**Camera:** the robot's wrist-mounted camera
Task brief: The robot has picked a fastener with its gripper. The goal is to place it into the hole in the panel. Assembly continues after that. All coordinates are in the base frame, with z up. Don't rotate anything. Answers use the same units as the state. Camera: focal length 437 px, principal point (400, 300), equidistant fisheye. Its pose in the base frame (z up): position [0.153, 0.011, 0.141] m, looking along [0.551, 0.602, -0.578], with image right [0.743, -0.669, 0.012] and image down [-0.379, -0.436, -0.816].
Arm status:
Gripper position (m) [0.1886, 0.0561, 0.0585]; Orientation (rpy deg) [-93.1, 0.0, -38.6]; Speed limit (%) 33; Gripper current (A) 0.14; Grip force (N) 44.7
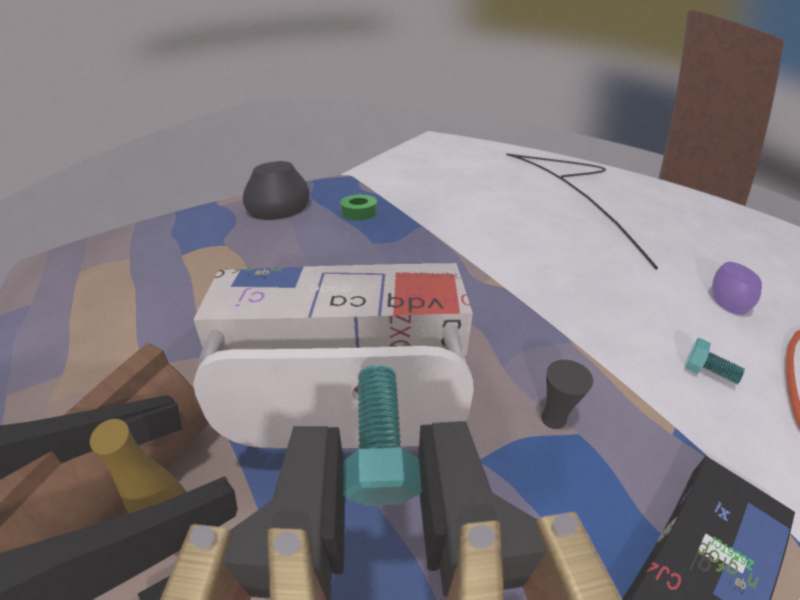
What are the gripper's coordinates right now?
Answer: [0.1886, 0.0561, 0.0585]

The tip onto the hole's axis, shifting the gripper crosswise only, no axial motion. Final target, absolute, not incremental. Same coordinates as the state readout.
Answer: [0.1868, 0.0575, 0.0423]
